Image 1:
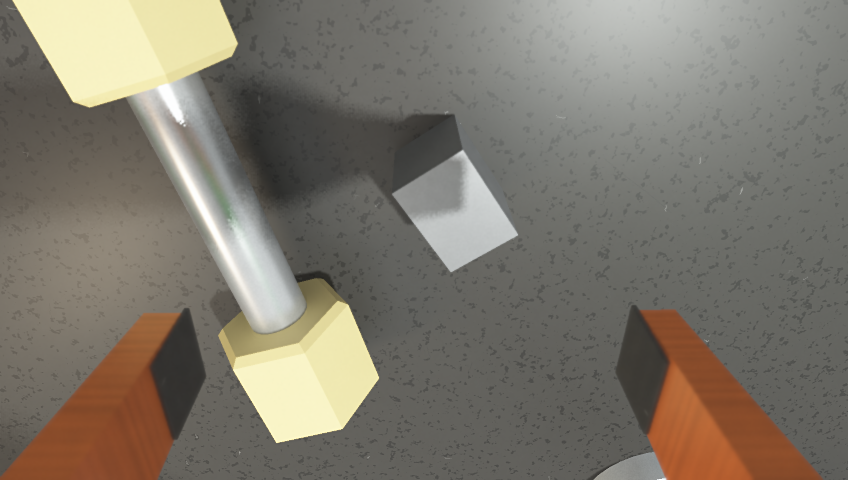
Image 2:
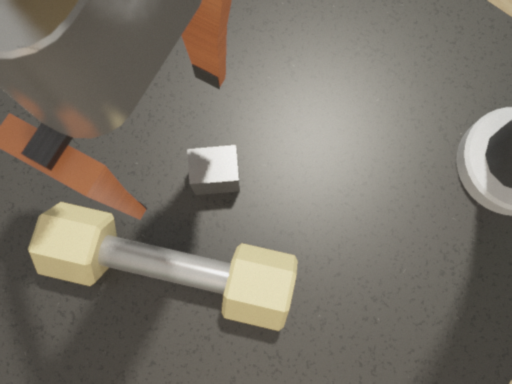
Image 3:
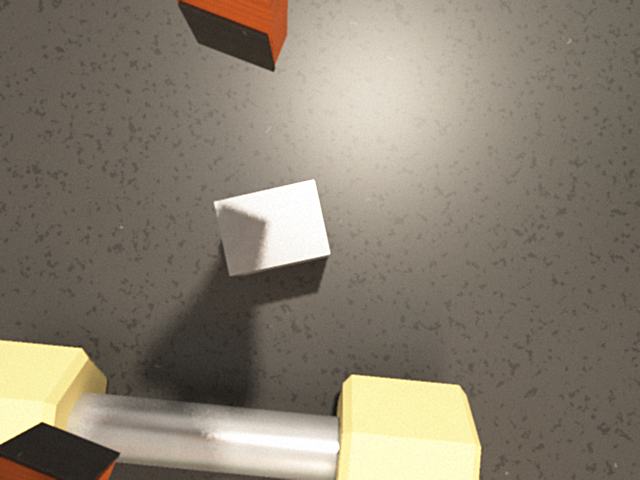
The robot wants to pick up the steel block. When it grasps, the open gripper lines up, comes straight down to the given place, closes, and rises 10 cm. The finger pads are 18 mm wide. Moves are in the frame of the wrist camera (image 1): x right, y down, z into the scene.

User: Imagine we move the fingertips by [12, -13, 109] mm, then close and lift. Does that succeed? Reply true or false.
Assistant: false

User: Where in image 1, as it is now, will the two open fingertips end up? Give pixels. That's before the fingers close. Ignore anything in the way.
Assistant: [340, 259] and [555, 258]

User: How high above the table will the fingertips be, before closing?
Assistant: 19 mm
